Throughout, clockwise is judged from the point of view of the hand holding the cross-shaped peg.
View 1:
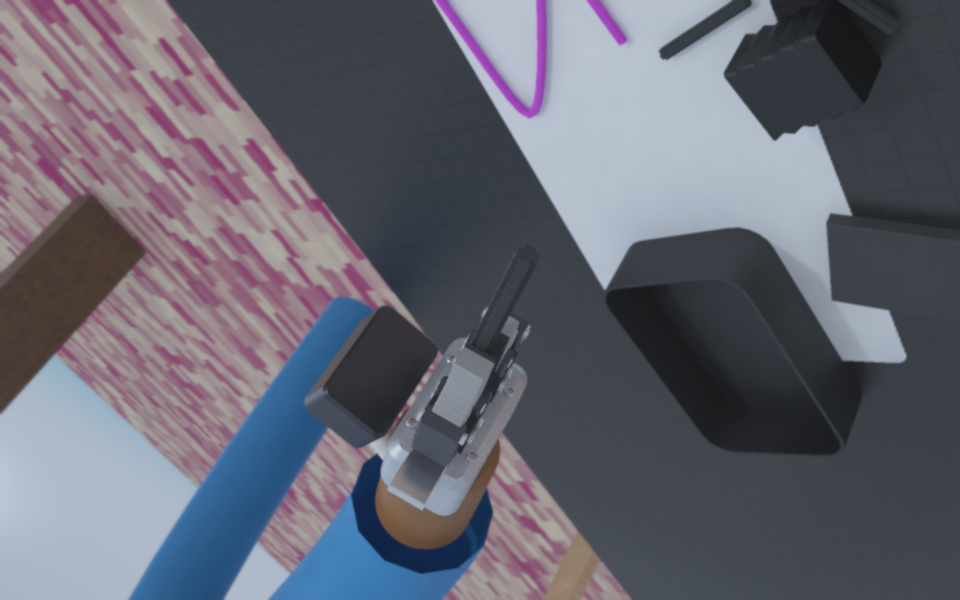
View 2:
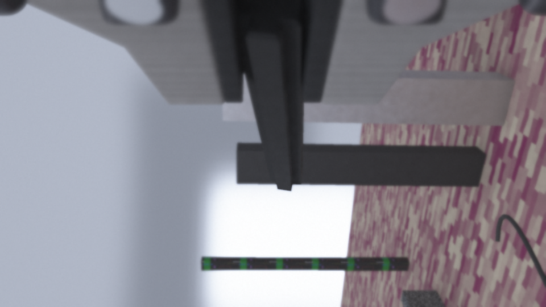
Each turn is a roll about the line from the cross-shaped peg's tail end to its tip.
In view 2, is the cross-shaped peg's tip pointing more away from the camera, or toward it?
away

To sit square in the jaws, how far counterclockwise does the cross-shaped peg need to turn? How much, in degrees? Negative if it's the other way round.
10

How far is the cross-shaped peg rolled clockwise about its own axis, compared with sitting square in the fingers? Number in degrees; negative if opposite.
10
